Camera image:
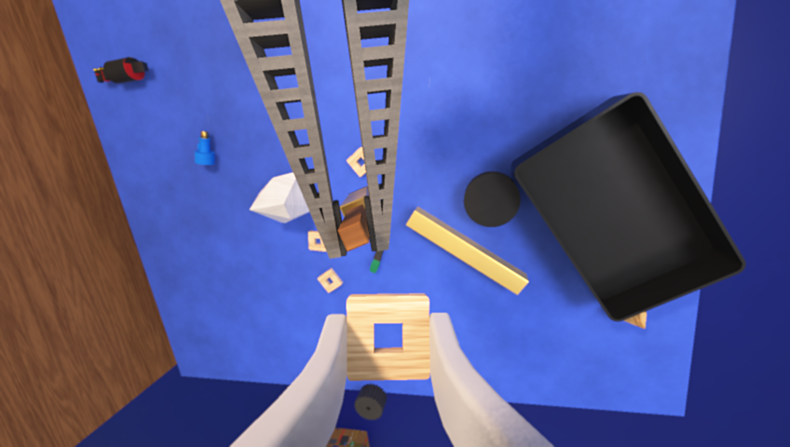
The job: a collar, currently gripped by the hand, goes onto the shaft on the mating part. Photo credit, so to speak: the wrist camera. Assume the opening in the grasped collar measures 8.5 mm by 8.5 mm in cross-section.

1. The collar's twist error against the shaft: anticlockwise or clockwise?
The twist error is clockwise.
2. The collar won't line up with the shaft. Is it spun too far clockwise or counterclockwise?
It's spun 22.3° too far clockwise.
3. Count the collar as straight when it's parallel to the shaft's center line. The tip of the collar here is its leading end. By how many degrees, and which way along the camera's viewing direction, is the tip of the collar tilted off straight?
11.7° away from the camera
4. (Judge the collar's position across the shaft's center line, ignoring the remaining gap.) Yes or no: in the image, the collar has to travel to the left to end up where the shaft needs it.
Yes
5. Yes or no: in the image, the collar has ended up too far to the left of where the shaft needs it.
No
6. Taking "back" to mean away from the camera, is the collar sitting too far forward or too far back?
too far back
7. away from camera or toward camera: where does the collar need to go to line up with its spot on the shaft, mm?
toward camera, 29 mm
